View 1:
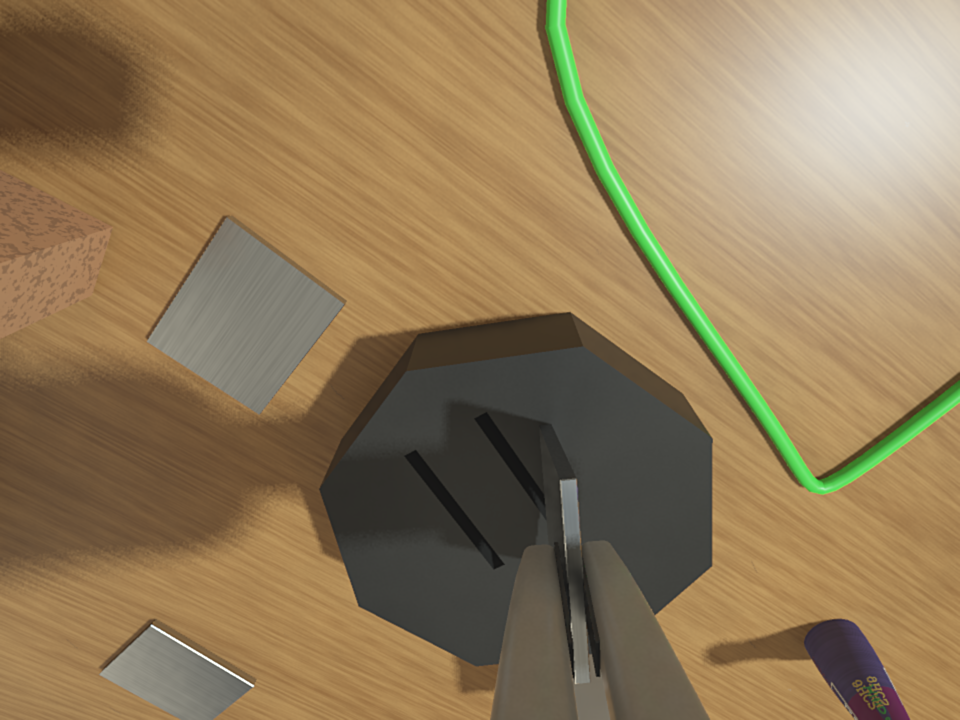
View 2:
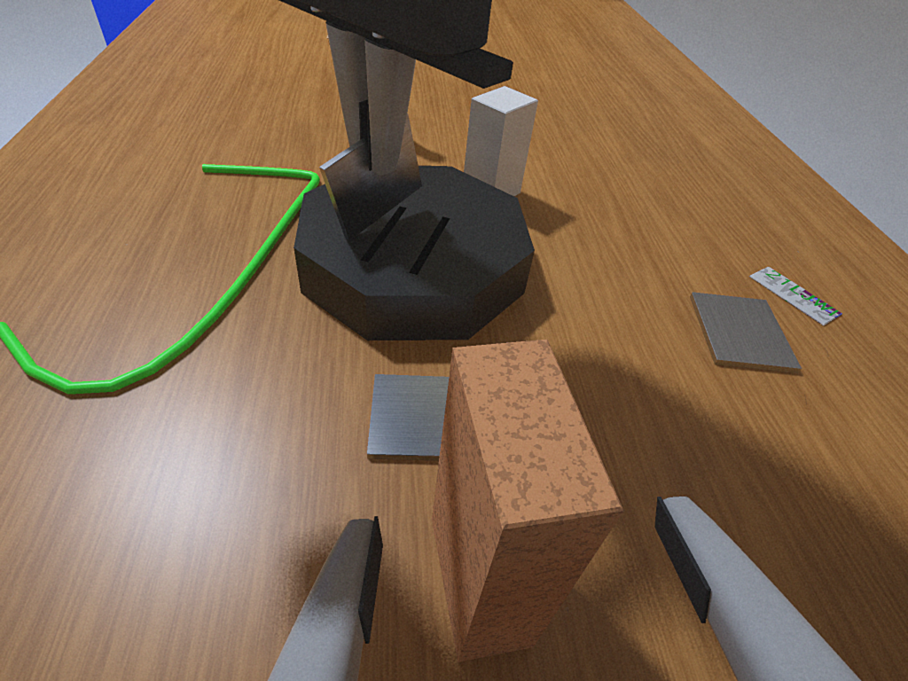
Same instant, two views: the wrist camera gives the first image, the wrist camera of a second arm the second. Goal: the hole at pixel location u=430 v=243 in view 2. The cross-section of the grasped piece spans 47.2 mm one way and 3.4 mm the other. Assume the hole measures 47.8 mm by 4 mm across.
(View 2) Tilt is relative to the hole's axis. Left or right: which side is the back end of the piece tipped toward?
Left
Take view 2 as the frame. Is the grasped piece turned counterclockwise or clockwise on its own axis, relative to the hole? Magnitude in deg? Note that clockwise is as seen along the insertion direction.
26° clockwise
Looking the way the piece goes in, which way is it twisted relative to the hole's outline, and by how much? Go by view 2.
Clockwise, 26°
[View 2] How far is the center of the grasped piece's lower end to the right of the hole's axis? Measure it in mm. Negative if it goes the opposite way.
-22
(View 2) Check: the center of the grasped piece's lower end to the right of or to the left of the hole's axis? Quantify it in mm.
22 mm left
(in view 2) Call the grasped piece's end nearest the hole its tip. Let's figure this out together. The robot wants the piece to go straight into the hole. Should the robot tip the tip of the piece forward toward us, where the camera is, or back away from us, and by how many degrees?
Forward toward us, 7 degrees.
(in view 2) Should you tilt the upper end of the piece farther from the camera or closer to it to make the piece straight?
farther
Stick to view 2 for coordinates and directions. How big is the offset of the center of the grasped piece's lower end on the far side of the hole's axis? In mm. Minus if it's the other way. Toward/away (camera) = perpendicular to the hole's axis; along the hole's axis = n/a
16
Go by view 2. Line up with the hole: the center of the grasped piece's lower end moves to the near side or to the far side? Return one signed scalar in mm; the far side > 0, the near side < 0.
-16
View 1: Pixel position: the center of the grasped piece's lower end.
(551, 506)
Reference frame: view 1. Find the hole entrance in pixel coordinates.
(456, 512)
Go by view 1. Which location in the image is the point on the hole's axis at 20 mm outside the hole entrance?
(452, 563)
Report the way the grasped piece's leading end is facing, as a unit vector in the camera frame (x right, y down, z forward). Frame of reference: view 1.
[-0.03, -0.18, 0.98]
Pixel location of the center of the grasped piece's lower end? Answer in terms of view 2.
(384, 211)
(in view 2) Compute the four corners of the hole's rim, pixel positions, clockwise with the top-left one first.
(442, 216), (450, 218), (417, 275), (408, 272)
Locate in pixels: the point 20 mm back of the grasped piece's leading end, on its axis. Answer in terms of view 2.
(375, 176)
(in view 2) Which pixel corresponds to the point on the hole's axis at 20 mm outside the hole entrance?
(433, 206)
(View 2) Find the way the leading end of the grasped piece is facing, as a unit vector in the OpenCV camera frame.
[0.13, 0.59, 0.80]
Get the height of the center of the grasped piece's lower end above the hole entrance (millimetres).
6
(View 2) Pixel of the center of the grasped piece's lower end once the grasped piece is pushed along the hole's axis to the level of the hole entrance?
(384, 221)
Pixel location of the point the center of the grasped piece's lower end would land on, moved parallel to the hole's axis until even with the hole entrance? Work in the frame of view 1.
(549, 494)
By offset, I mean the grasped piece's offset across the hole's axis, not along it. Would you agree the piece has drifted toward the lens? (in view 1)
Yes
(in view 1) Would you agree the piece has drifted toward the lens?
Yes
